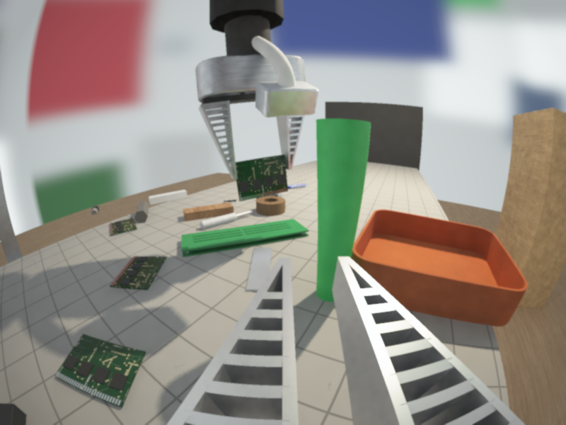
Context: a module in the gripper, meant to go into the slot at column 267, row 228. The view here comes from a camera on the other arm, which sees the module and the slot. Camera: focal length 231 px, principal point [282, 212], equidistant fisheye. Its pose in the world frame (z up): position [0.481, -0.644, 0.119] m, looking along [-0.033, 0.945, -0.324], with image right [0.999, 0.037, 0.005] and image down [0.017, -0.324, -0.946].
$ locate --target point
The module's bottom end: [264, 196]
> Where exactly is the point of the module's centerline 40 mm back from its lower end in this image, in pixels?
[260, 160]
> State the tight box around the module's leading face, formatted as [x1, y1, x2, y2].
[240, 191, 287, 201]
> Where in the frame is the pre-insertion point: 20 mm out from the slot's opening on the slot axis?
[266, 212]
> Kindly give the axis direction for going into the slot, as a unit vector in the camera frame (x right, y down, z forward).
[-0.01, 0.95, 0.32]
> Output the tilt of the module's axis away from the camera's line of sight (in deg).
73°
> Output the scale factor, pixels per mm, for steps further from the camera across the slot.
0.3
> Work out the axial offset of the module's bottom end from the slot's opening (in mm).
45 mm
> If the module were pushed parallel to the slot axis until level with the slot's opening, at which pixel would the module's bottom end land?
[265, 233]
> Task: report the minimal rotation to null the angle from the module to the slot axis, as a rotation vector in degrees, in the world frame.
[-3, 5, 0]
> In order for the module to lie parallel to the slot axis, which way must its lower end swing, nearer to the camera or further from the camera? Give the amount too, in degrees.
Nearer, 2°
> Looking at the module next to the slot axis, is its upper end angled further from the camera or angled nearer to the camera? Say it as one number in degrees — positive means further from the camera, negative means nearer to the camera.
-2
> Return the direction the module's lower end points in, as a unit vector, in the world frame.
[0.09, 0.04, -0.99]
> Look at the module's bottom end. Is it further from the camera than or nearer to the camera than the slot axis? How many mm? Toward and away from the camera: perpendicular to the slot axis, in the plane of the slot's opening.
Can't tell exactly from this view: probably between 26 mm nearer and 12 mm nearer. A closer look or another angle would help.
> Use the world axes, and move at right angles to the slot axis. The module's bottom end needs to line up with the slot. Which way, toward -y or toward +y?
+y
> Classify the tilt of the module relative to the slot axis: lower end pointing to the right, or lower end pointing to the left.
Right
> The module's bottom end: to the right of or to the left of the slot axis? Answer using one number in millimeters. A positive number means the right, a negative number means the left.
-2
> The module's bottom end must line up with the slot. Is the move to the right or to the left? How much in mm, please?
Right, 2 mm
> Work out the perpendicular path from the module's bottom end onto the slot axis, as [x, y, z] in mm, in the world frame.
[0.8, 14.7, 0.0]
